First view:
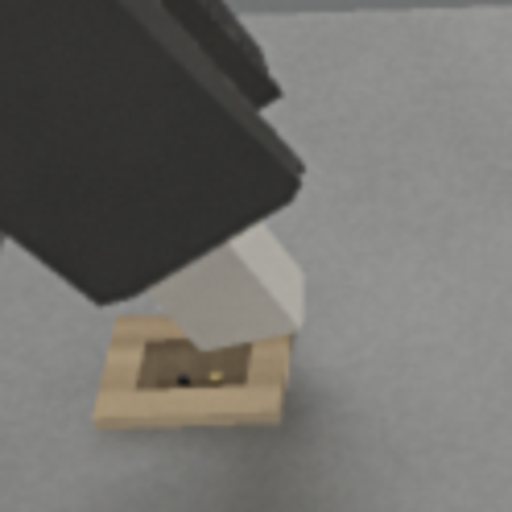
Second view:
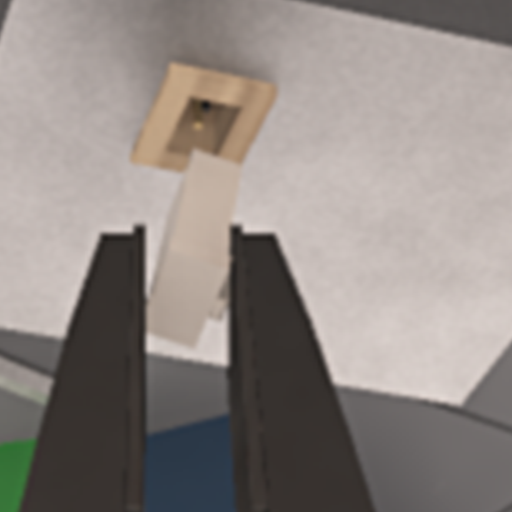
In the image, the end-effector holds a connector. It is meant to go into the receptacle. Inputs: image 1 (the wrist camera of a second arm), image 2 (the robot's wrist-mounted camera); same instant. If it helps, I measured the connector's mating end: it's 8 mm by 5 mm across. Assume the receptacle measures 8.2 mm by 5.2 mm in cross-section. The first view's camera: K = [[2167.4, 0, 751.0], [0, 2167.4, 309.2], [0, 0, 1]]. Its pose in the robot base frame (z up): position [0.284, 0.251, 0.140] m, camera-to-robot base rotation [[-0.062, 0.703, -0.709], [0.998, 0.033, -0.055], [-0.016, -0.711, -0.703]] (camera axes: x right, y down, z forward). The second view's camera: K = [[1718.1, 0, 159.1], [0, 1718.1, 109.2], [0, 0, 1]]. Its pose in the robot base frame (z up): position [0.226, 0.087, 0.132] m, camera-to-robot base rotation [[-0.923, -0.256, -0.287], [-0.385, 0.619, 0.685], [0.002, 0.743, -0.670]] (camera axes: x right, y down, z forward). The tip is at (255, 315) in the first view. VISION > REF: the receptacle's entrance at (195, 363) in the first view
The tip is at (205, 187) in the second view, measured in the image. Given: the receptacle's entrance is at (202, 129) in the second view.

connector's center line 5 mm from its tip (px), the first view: (225, 280)
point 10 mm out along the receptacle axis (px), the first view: (168, 266)
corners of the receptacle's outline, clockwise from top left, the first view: (146, 340), (254, 336), (245, 386), (134, 390)
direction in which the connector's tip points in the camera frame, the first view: [0.25, 0.51, 0.82]
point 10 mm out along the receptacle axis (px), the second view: (204, 210)
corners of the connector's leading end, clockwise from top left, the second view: (193, 147), (242, 163), (216, 227), (168, 211)
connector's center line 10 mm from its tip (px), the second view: (193, 246)
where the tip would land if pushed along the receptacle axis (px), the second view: (204, 163)
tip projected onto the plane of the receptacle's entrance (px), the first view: (262, 343)

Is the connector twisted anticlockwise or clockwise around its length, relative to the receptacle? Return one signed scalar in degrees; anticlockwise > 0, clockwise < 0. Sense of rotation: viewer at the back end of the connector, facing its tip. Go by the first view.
0

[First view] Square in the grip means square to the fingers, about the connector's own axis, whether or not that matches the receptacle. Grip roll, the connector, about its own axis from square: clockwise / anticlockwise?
clockwise

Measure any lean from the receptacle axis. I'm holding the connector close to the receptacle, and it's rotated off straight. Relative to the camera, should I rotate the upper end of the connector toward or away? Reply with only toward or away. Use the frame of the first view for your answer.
away

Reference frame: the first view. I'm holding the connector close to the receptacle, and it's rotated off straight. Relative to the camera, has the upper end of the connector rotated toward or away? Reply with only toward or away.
toward

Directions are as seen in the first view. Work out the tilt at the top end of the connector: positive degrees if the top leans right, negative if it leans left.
-17°

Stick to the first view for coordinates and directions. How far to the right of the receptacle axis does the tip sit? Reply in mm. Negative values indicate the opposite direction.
5

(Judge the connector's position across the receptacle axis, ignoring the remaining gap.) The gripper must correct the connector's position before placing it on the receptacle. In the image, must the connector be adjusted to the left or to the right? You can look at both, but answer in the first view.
To the left

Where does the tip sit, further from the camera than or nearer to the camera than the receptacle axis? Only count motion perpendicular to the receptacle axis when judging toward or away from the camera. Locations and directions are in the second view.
further

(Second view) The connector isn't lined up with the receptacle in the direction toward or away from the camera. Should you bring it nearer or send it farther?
Nearer
